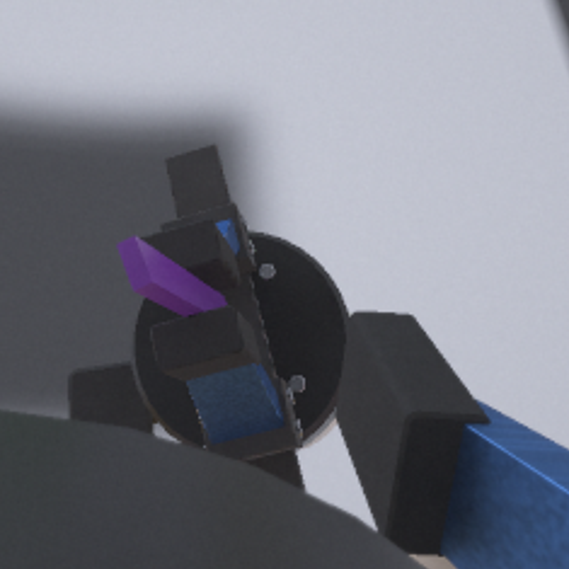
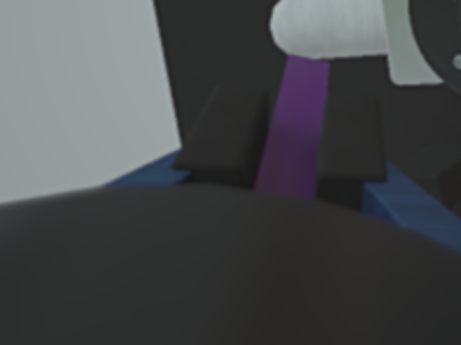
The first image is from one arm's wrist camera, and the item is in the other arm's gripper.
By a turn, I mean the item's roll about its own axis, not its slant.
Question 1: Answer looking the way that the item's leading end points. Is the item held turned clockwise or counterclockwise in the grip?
clockwise
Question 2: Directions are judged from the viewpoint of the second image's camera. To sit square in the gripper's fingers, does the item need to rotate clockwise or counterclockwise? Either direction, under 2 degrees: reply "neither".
counterclockwise
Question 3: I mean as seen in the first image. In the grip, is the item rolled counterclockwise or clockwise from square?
counterclockwise
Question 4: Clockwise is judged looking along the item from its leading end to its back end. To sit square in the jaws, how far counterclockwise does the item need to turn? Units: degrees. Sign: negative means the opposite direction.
-10
